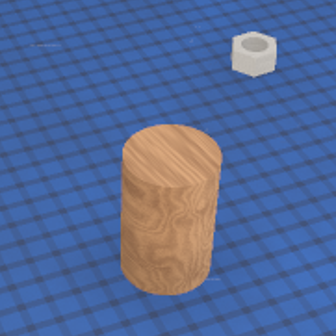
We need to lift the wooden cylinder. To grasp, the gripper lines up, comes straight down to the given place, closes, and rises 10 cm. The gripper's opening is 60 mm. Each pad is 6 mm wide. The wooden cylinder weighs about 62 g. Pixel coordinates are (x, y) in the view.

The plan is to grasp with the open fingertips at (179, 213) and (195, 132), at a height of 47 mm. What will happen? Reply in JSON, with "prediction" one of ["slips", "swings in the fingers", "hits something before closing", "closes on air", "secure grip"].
{"prediction": "hits something before closing"}
